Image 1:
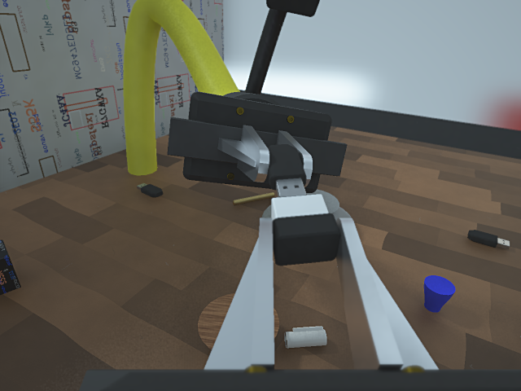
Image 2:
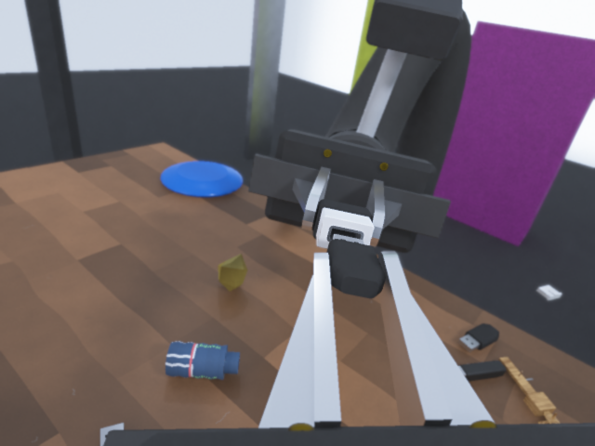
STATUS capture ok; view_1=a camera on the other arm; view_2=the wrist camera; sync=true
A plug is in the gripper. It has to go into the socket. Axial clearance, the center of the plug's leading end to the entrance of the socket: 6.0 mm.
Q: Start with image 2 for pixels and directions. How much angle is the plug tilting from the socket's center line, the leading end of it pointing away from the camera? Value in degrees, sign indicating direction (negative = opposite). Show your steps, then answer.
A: If it were straight, the plug would be seen about 20° from end-on
It's seen about 21° from end-on
Its rear end leans 21 - 20 = 1° away from the camera, so its leading end points toward the camera
So: -1
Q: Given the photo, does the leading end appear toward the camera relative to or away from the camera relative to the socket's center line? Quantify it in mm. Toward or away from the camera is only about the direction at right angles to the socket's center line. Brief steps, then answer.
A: Image 2: leading end at [347, 241], socket at [345, 236]
Image 1: leading end at [293, 199], socket at [296, 207]
Let g be the gap along the axis, d the offset away from image 2's camera, and s the offset to the right in image 2
s ≈ 0.2 mm
In image 2 it looks 2.2 mm out along the axis: 0.34 g + 0.94 d = 2.2
In image 1 it looks 4.2 mm out along the axis: 0.69 g - 0.53 d + 0.49 s = 4.2
Solving: g = 6.1 mm, d = 0.1 mm
So: Away, 0.1 mm
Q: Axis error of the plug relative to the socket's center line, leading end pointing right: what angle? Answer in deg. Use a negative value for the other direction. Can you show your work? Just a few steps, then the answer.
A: Leading end at [347, 241]
30 mm back along its center line: [355, 272]
If it were straight, that would be at [355, 272]
The difference has a component of 0.2 px right
At about 3.06 px/mm, that's 0.2 / 3.06 = 0.1 mm
Its rear end leans asin(0.1 / 30) = 0° that way
So: 0
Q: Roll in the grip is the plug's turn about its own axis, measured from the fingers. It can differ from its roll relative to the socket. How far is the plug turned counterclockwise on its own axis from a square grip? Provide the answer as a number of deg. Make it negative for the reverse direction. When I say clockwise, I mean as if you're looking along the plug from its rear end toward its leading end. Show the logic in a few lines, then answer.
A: Across its leading end, its midline runs from [332, 238] to [361, 244]
Square in the fingers, that would run from [332, 242] to [362, 241]
So it's rolled about 14° clockwise
So: -14
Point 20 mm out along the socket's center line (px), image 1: [288, 179]
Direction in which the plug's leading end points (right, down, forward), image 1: [0.13, 0.65, -0.75]
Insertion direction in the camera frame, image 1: [0.12, 0.65, -0.75]
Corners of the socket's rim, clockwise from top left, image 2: [332, 227], [361, 234], [358, 245], [329, 239]
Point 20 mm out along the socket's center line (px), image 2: [350, 254]
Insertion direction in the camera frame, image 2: [0.01, -0.30, 0.95]
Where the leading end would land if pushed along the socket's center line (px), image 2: [345, 236]
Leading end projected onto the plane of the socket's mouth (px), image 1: [295, 208]
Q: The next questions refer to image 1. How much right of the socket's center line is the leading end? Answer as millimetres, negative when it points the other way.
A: -0.3
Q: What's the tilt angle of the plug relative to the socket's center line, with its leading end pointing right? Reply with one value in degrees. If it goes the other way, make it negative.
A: 0
